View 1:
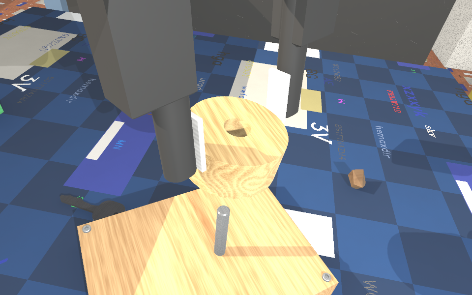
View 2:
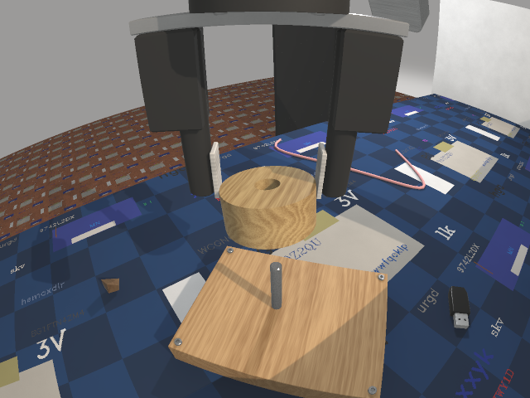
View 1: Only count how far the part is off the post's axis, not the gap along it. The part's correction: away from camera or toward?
Toward the camera.
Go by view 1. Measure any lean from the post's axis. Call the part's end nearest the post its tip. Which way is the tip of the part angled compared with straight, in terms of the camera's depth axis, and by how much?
Away from the camera, 2°
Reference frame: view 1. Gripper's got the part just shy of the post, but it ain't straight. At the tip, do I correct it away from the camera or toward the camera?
Toward
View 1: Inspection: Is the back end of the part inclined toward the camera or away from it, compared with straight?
The back end is inclined 2° toward the camera.
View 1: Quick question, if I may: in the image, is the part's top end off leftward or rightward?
It is off 6° rightward.
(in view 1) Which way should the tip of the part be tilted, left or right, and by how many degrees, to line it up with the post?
Right, 6 degrees
